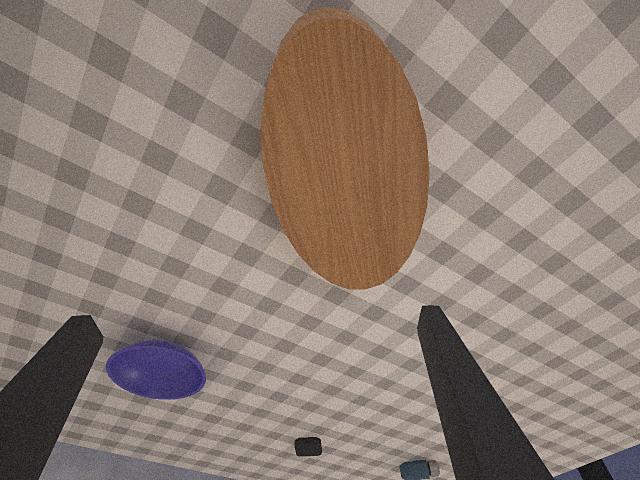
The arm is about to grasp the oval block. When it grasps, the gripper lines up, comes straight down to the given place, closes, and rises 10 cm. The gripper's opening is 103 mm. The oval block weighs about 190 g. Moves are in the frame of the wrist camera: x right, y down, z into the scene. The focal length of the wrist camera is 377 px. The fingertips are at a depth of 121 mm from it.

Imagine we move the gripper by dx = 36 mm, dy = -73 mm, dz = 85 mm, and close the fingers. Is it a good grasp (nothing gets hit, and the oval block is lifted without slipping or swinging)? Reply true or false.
true

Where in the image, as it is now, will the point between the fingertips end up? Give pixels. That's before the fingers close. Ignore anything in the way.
(349, 154)

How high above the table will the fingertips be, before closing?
13 mm
